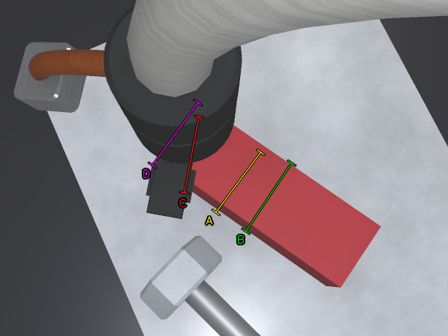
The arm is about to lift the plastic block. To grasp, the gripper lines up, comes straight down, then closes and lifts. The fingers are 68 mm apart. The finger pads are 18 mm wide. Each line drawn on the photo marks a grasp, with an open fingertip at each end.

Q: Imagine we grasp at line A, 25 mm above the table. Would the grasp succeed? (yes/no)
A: yes
